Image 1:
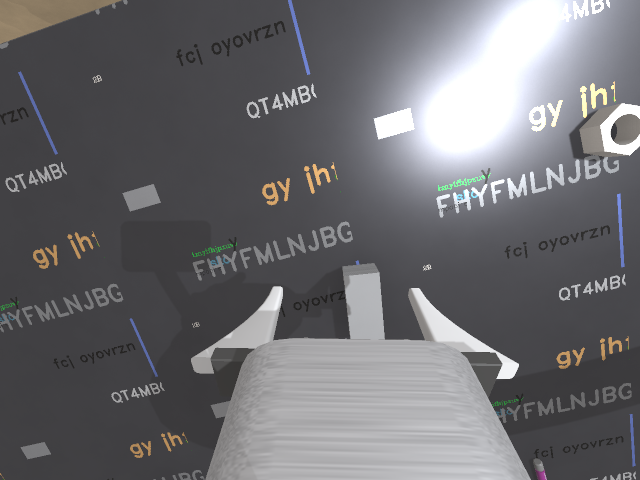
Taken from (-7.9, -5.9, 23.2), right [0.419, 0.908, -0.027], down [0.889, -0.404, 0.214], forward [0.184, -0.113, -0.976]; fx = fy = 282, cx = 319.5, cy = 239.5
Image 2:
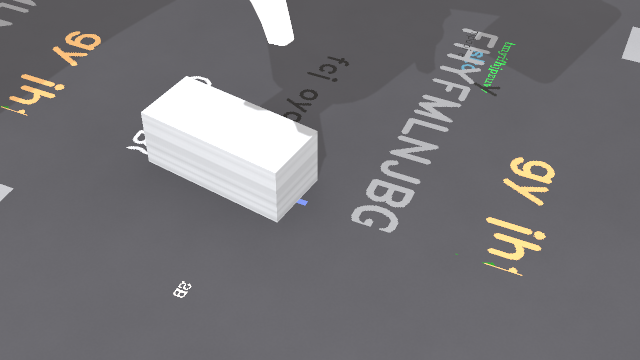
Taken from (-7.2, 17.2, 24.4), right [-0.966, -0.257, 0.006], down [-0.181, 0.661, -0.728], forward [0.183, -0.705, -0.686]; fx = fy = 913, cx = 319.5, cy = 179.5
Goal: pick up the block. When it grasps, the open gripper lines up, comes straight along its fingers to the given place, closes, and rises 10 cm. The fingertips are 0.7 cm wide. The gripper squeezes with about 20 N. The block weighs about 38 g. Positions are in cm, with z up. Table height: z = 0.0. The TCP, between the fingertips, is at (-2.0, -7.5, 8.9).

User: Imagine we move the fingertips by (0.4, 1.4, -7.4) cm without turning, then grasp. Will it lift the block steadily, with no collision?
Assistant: No.
